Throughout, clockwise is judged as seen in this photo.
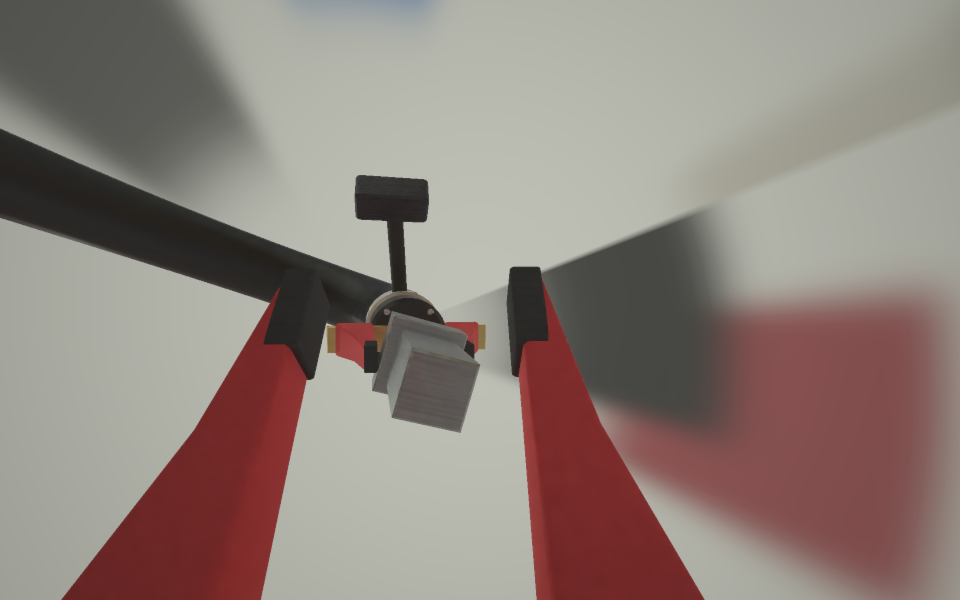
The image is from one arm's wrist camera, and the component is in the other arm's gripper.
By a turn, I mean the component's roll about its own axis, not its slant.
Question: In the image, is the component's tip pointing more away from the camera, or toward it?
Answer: Toward

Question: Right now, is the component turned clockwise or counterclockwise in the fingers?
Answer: Clockwise
